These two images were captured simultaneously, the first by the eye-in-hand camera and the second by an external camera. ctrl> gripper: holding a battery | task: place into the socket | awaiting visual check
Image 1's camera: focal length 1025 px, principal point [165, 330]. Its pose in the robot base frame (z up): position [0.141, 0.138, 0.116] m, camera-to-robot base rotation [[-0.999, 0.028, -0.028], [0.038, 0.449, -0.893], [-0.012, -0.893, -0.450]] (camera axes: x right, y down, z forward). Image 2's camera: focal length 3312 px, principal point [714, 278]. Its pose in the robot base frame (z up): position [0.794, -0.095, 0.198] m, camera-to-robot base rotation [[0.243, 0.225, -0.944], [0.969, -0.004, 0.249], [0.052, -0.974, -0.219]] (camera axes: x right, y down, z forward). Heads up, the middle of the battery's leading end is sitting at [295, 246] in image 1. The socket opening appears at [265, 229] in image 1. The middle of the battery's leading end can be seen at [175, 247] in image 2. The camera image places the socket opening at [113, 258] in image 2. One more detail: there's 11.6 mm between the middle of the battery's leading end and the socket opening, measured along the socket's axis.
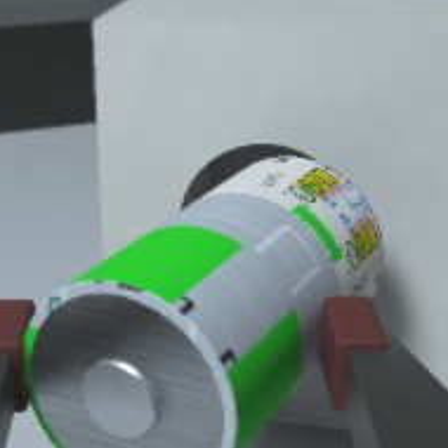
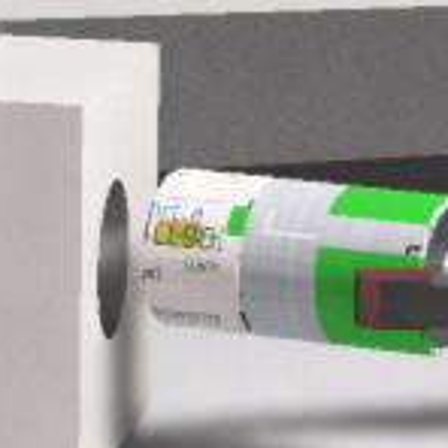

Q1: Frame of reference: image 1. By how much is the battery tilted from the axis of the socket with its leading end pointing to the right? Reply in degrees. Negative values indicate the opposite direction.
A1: 15

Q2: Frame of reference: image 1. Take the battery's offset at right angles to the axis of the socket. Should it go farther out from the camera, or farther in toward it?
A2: Farther out from the camera, 3.5 mm.

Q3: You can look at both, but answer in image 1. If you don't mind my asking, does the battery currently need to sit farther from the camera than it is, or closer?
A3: farther

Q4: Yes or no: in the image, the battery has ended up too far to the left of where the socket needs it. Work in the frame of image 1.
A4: No

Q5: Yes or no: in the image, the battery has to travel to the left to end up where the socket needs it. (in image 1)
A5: Yes
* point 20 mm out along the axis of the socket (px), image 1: [248, 269]
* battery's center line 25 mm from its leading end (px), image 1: [236, 297]
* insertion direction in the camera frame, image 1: [0.23, -0.44, 0.87]
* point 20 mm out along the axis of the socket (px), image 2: [209, 264]
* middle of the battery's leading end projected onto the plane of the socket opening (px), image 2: [120, 244]
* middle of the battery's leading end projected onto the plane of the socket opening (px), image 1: [302, 223]

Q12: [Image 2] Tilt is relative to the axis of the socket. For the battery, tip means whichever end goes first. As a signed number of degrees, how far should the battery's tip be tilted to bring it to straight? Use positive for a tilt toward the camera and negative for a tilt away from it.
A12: +15°

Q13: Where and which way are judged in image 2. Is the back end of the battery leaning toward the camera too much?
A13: Yes
